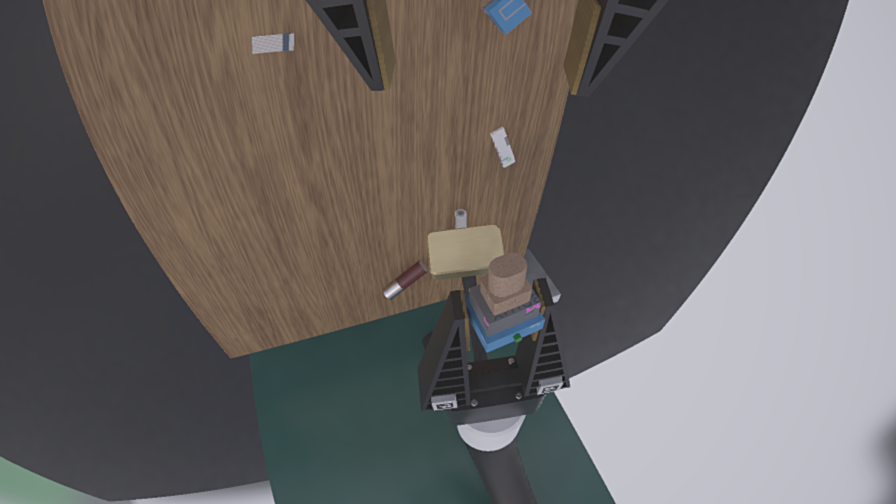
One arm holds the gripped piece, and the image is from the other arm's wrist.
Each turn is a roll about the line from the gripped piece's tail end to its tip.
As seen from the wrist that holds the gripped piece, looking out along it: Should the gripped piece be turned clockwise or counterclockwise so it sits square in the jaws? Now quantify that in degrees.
counterclockwise, 15.5°
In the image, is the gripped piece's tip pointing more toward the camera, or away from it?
toward
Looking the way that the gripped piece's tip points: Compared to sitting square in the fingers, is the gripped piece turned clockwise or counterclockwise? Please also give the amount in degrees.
clockwise, 15.5°
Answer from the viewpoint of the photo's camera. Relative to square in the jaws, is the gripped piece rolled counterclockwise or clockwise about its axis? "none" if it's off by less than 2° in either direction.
counterclockwise
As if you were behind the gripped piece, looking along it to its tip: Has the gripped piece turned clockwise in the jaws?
yes
